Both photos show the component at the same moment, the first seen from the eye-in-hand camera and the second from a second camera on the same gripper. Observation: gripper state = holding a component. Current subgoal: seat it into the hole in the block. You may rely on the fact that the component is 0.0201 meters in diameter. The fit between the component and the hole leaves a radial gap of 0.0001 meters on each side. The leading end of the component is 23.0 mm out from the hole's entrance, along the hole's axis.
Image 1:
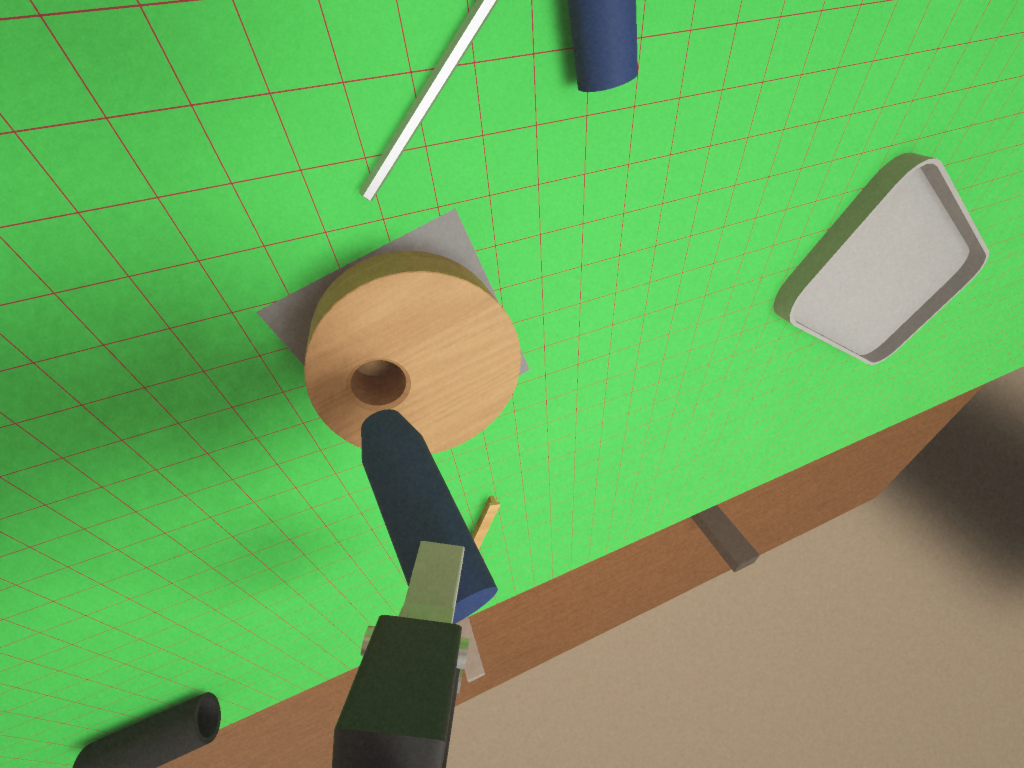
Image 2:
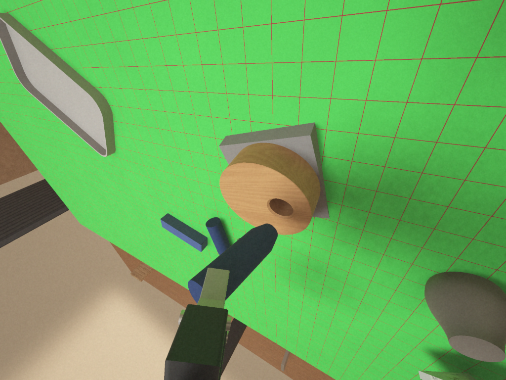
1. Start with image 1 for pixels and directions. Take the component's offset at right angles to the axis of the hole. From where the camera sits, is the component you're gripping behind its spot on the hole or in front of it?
Behind
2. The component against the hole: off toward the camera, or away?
away
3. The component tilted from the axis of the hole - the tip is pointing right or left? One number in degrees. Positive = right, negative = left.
-13
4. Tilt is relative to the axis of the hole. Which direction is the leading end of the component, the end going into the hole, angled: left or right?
left
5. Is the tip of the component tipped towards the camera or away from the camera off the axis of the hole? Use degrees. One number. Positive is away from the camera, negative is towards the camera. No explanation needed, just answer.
-16
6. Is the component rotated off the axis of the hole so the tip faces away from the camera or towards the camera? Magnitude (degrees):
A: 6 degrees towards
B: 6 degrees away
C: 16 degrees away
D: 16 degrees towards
D
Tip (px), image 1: [381, 423]
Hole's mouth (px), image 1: [379, 385]
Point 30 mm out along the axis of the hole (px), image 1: [384, 434]
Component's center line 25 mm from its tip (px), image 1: [408, 483]
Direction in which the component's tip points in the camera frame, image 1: [-0.49, -0.68, 0.54]
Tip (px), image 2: [269, 231]
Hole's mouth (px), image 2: [280, 209]
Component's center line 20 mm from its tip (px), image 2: [253, 247]
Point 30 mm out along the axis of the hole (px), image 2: [265, 239]
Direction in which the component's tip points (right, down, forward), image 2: [0.60, -0.37, 0.71]
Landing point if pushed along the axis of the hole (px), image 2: [281, 208]
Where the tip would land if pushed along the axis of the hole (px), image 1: [377, 387]
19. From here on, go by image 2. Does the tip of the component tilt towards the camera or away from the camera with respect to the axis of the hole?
Away
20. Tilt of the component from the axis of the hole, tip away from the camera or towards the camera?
Away
